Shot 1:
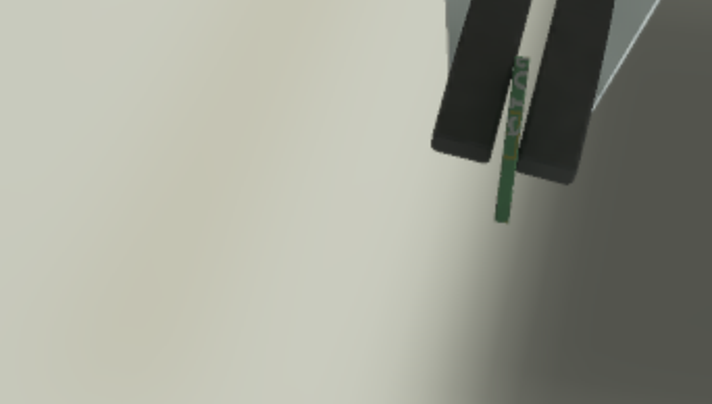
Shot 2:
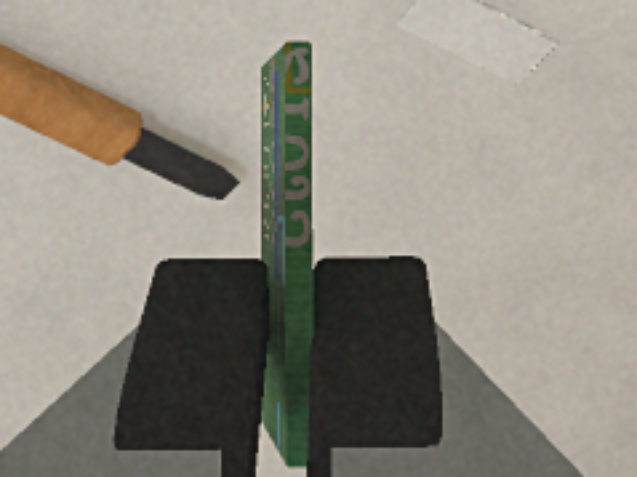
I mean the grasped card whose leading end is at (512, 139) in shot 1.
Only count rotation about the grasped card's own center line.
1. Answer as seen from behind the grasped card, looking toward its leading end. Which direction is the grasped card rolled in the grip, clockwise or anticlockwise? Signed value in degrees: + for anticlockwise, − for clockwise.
-7

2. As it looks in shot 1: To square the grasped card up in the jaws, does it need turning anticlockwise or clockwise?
Clockwise

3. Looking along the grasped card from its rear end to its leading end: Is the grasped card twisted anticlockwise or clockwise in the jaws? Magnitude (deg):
7° clockwise
